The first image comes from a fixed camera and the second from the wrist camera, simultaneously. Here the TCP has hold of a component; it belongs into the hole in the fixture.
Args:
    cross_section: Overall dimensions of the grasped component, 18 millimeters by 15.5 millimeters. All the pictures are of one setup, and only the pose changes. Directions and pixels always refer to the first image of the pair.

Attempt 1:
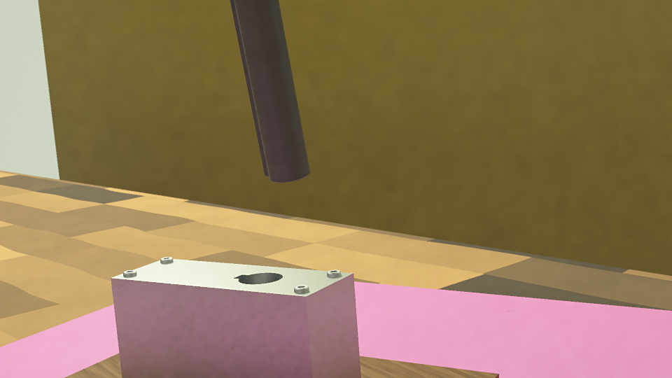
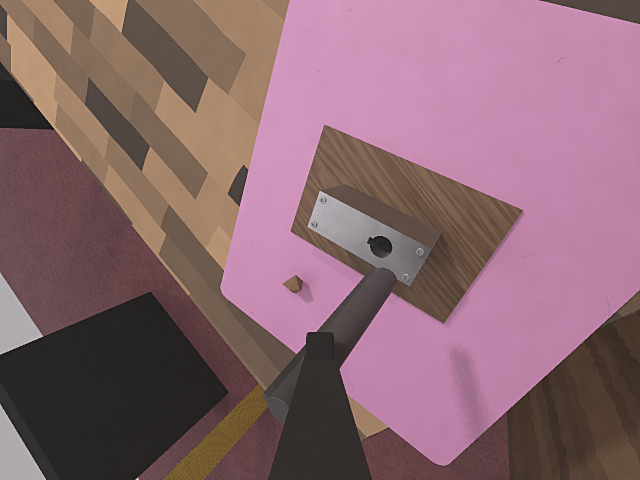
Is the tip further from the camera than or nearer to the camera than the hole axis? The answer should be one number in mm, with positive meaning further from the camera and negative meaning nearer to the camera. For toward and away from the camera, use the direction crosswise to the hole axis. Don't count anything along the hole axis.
-10

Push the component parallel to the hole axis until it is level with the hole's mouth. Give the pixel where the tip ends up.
[298, 281]

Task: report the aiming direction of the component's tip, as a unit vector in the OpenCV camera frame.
[0.17, 0.94, 0.31]

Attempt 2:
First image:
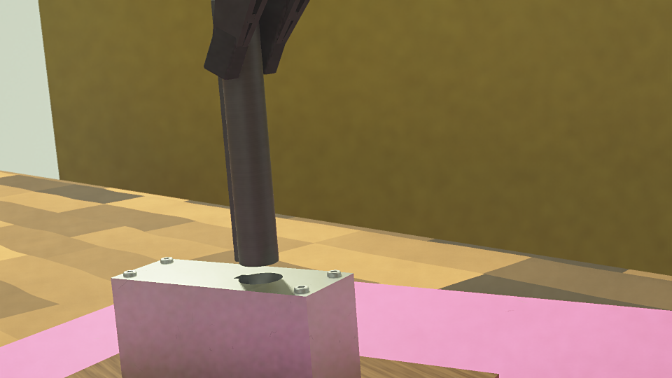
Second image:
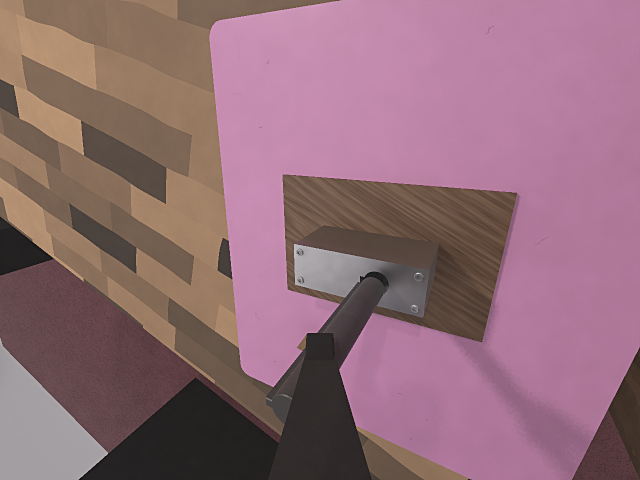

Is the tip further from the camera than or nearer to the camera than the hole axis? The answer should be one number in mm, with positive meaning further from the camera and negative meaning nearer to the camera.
0

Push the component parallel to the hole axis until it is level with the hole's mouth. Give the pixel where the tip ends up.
[260, 278]

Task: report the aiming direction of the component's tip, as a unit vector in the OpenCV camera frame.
[0.07, 0.98, 0.16]

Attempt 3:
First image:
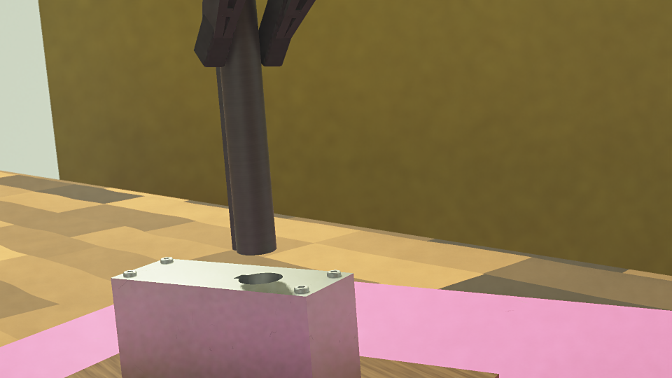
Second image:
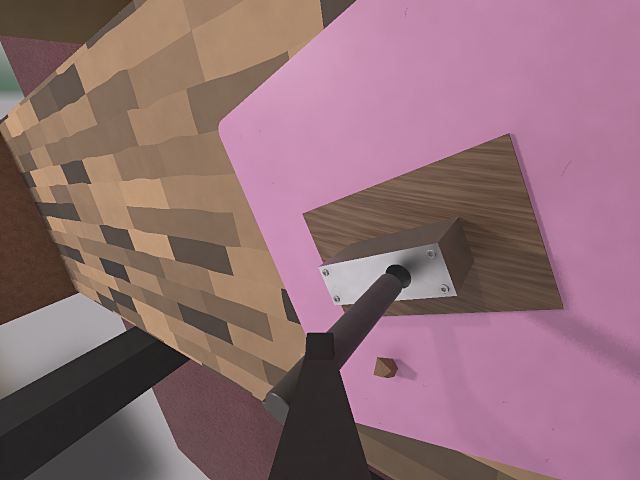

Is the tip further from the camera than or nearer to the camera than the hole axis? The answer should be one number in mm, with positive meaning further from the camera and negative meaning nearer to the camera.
0

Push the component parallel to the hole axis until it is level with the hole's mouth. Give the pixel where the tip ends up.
[259, 278]

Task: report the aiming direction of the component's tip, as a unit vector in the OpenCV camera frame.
[0.07, 0.98, 0.17]

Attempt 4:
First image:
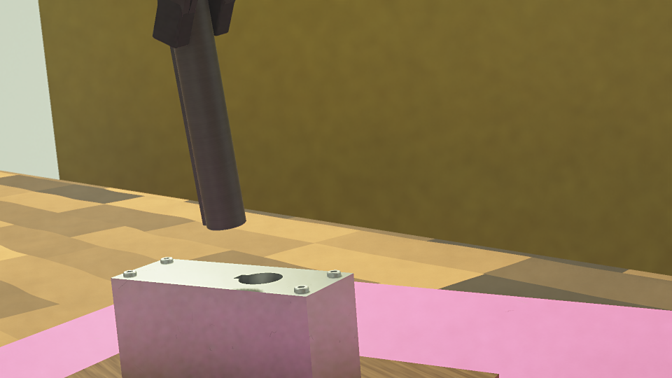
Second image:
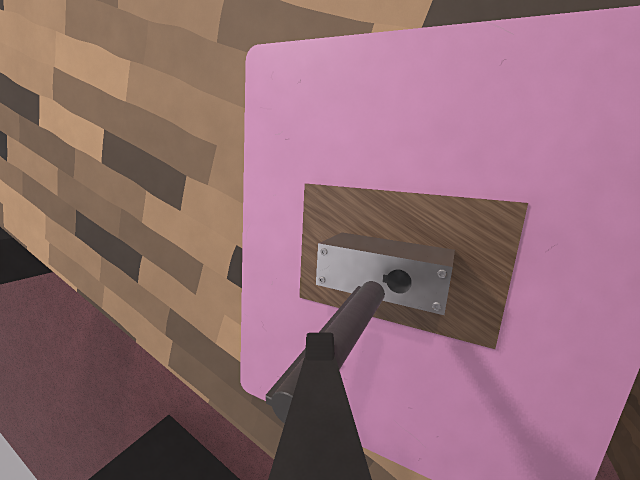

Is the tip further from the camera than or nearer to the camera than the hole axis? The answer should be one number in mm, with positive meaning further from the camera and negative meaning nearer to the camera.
5

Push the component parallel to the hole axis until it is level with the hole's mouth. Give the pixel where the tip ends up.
[231, 278]

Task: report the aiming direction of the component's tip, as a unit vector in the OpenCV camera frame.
[0.15, 0.96, 0.23]
